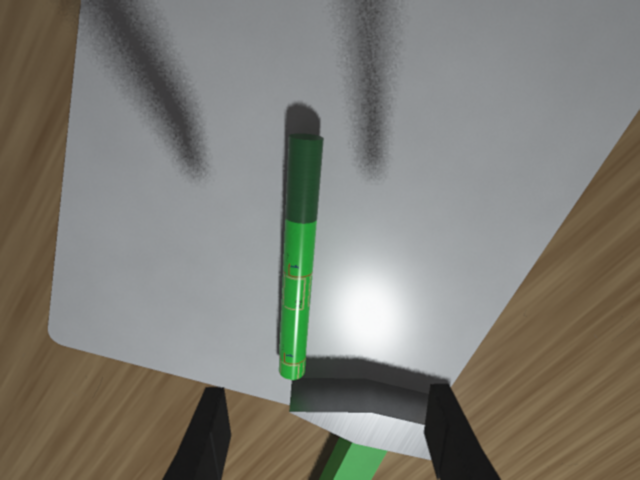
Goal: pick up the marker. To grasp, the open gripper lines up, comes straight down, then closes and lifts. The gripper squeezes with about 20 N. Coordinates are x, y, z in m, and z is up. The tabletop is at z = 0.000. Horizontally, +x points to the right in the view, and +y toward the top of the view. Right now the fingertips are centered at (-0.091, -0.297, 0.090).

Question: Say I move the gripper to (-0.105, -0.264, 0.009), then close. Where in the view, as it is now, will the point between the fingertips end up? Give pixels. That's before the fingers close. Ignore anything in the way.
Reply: (296, 234)

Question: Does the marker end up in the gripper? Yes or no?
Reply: Yes
